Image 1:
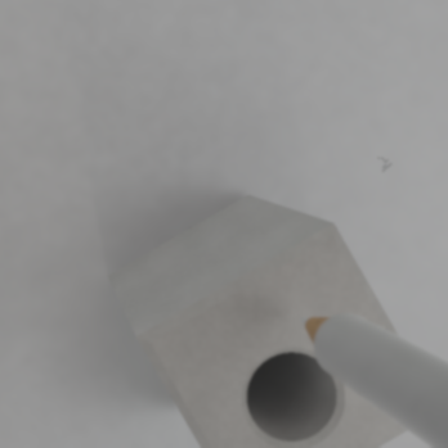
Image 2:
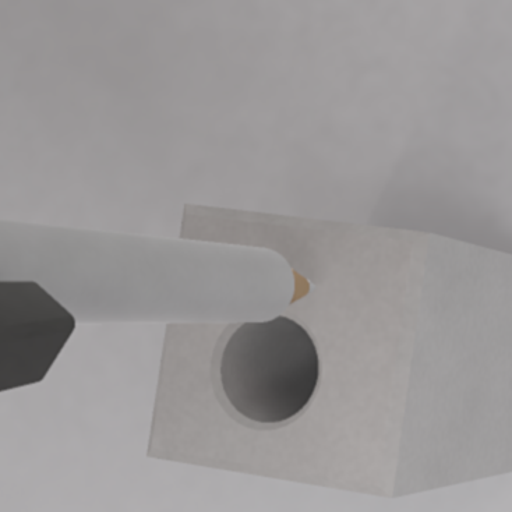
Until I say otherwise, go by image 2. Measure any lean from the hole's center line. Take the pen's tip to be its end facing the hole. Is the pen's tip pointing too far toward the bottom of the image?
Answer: No

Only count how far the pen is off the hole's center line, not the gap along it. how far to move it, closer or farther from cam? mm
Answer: farther, 6.4 mm

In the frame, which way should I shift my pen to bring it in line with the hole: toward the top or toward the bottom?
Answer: bottom

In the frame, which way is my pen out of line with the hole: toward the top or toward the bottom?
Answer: top

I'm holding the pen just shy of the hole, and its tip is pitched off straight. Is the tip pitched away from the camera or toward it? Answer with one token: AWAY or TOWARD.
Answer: AWAY

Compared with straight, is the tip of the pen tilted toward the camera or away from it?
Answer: The tip is tilted 3° away from the camera.

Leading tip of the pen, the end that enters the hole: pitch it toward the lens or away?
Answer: Toward the lens
